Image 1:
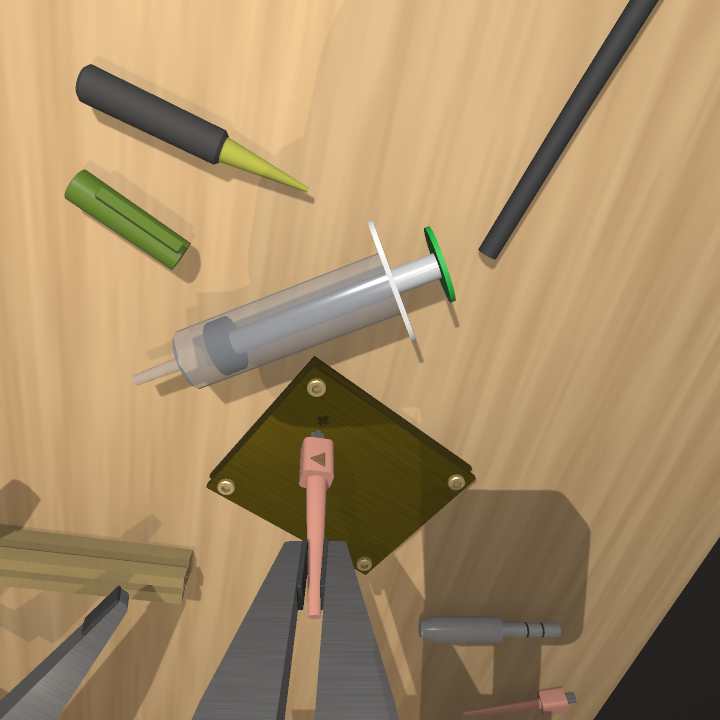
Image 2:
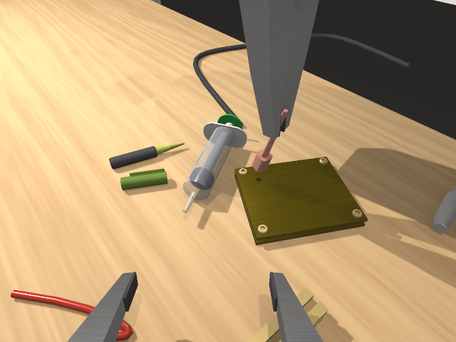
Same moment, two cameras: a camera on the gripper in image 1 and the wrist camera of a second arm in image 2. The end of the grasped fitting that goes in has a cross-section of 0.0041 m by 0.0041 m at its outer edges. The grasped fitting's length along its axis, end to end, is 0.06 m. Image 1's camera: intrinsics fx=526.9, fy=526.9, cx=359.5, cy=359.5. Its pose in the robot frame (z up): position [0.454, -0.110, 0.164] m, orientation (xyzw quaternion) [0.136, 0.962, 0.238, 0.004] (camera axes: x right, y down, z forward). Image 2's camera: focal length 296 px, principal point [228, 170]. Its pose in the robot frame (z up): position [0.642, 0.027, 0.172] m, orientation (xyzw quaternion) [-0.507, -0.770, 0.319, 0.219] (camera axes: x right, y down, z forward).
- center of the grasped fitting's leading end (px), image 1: [317, 433]
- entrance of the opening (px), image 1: [323, 420]
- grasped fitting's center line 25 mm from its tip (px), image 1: [316, 497]
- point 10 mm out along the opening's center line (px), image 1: [322, 437]
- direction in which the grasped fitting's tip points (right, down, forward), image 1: [-0.05, -0.66, 0.75]
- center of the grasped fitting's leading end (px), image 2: [257, 170]
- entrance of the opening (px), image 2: [259, 179]
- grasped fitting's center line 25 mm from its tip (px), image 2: [267, 148]
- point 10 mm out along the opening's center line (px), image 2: [260, 170]
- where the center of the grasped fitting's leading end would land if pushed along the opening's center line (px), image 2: [256, 179]
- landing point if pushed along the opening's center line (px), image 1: [317, 417]
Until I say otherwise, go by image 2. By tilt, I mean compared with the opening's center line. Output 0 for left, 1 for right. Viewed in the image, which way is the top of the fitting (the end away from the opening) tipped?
1
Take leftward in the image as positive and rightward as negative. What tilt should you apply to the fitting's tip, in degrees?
-12.1°
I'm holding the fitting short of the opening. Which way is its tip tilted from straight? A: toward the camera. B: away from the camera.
B
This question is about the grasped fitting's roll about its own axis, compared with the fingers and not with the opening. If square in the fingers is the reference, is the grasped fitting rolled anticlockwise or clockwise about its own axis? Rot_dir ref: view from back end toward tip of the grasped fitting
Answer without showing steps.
clockwise
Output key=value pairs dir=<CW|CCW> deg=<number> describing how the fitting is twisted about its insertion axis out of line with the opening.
dir=CCW deg=26.0
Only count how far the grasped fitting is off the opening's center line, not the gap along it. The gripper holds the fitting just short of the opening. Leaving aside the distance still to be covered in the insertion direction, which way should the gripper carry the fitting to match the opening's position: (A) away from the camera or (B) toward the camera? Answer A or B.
A
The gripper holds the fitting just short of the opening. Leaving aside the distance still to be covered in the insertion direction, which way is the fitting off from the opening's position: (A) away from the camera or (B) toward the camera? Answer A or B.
B
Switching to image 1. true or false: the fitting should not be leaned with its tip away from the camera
false
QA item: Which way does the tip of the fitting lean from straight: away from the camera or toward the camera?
The tip leans 14.0° toward the camera.
